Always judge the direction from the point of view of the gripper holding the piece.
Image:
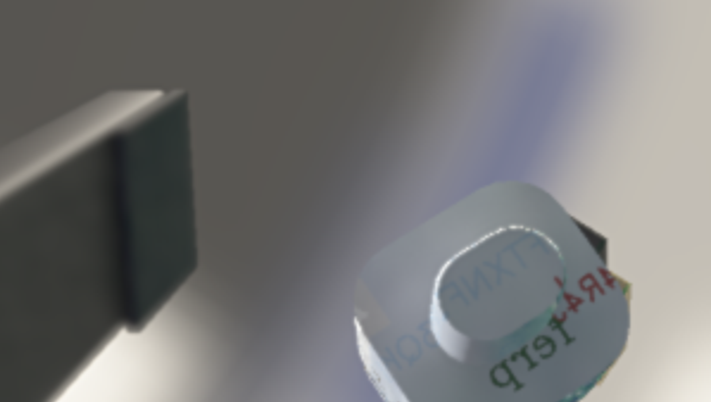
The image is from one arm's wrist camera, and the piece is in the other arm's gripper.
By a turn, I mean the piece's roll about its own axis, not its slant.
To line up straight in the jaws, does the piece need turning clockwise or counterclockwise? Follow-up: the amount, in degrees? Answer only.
20° clockwise
